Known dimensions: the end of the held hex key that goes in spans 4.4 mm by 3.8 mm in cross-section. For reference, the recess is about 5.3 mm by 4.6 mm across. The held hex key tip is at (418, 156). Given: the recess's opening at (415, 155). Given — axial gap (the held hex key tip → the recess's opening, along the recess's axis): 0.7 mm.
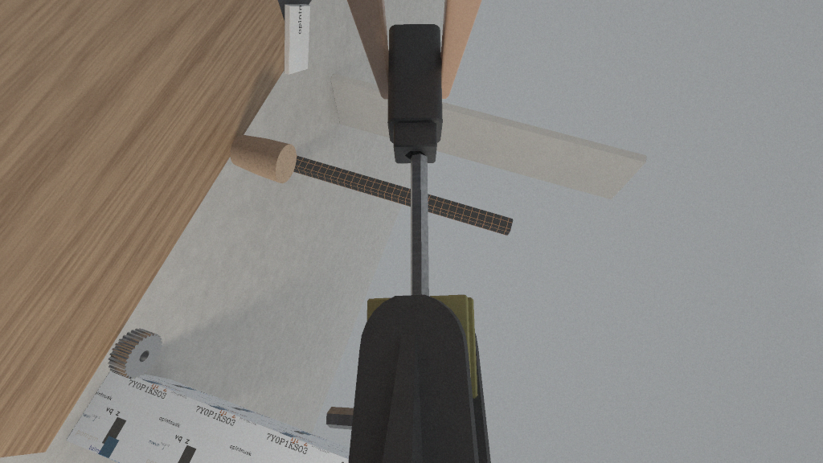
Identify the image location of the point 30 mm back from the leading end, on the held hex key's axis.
(419, 276)
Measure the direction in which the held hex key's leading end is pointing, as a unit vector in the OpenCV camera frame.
[0.00, -0.96, 0.27]
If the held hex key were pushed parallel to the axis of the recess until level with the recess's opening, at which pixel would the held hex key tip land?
(418, 154)
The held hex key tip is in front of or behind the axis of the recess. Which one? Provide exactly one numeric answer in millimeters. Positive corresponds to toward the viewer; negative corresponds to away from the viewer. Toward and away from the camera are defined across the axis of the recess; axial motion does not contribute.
1
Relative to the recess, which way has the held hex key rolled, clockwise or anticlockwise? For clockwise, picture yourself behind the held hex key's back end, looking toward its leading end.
Anticlockwise
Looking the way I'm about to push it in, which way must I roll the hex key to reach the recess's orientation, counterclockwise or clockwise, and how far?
Clockwise, 19°.
